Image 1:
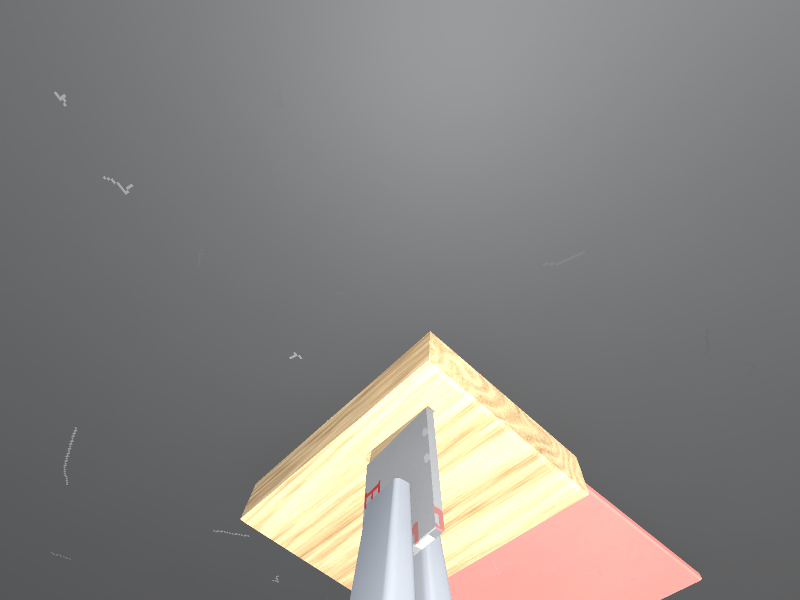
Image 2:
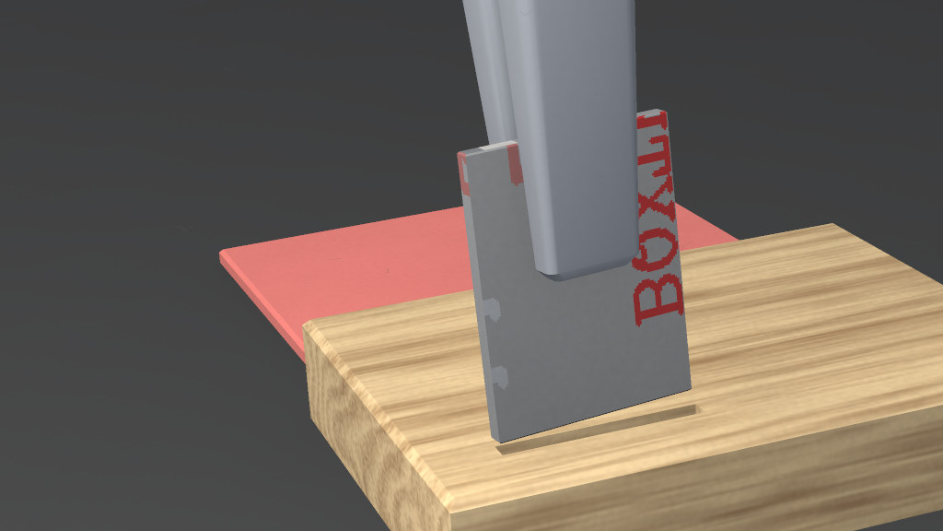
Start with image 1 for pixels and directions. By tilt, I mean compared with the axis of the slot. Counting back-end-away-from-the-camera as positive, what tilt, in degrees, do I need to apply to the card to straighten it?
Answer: -2 degrees
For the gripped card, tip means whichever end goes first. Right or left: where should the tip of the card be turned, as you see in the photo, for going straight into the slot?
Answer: right
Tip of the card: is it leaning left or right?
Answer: Left.
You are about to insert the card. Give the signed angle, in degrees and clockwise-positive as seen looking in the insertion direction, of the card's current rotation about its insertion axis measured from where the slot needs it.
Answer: -5°
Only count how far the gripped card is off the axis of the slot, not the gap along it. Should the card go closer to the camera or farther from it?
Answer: Farther
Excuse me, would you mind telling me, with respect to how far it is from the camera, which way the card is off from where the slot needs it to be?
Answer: Too near the camera
